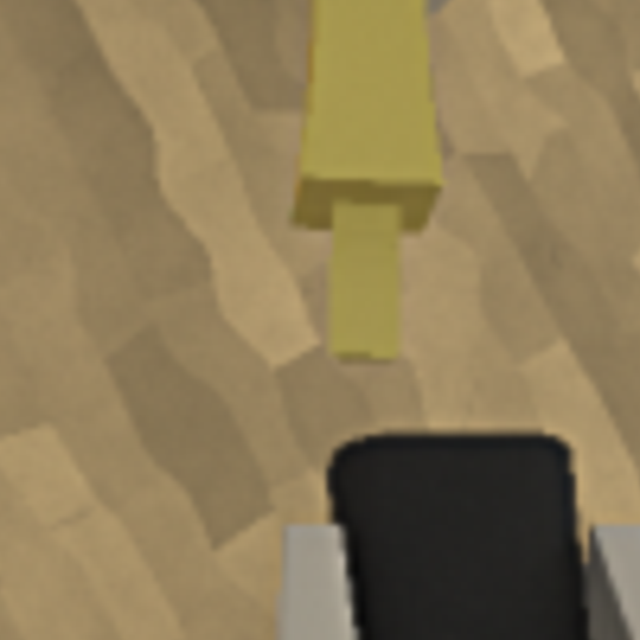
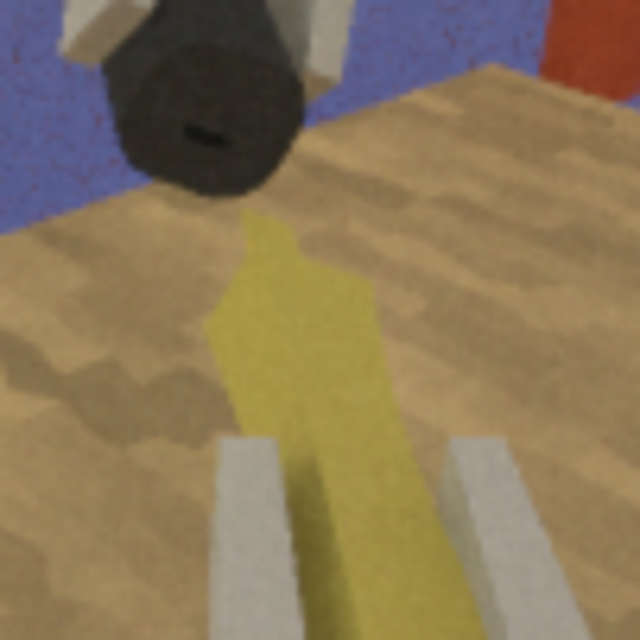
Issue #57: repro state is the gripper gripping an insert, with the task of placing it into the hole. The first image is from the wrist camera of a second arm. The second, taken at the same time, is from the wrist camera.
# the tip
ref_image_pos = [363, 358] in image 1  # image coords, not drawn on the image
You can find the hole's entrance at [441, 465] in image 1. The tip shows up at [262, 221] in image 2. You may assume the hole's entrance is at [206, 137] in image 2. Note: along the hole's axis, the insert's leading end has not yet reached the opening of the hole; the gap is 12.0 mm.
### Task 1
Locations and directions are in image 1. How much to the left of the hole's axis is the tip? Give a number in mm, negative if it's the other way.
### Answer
7

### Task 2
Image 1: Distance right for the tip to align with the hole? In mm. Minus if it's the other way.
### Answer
7

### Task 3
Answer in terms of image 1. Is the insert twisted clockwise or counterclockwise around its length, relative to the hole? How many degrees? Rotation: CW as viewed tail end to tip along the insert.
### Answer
Can't tell exactly from this view: somewhere between 19.0° clockwise and 10.0° counterclockwise. I'd look again from closer, or from another side.
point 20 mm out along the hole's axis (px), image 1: [429, 279]
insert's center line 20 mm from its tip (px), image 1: [364, 185]
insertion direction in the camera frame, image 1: [0.00, 0.94, -0.35]
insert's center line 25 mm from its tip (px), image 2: [298, 345]
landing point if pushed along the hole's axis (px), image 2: [244, 169]
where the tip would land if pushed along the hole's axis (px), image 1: [368, 471]
